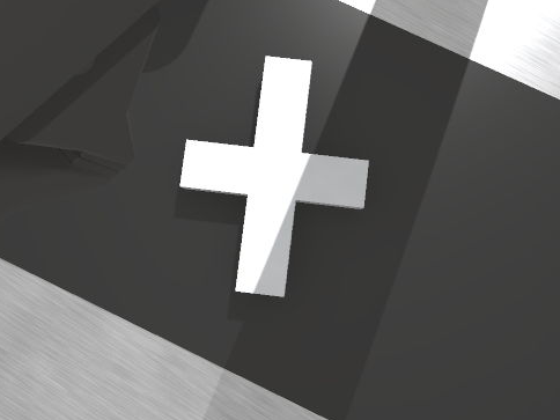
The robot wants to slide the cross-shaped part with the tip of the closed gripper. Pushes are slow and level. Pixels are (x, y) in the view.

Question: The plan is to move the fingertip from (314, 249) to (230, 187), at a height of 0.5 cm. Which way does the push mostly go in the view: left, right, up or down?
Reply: left

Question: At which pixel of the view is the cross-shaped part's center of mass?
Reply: (275, 175)

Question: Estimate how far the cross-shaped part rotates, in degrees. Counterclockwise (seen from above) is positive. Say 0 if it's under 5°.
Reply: -38
